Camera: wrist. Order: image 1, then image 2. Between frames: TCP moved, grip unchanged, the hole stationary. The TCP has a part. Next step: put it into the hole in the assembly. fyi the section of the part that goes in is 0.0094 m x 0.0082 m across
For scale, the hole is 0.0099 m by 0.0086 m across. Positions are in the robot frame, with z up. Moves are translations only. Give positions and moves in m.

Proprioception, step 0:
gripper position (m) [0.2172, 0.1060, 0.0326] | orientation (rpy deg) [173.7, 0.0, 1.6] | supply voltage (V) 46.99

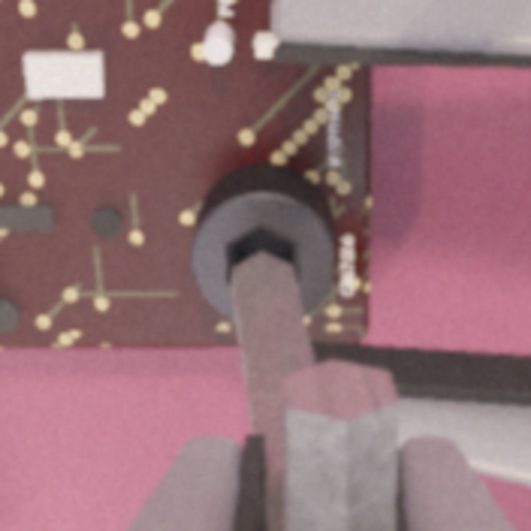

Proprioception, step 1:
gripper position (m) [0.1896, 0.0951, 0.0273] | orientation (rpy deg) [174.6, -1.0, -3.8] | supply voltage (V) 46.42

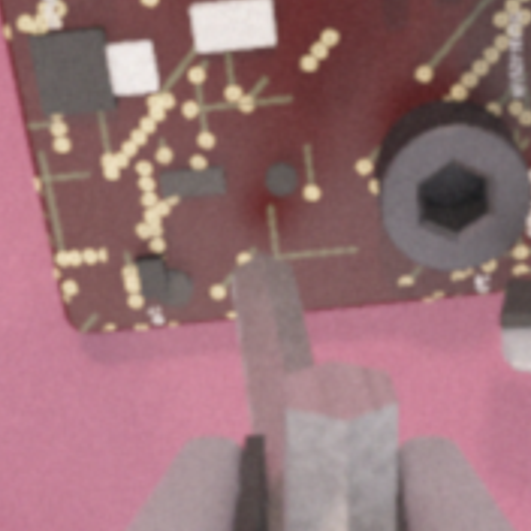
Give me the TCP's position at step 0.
[0.2172, 0.1060, 0.0326]

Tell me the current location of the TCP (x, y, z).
[0.1896, 0.0951, 0.0273]
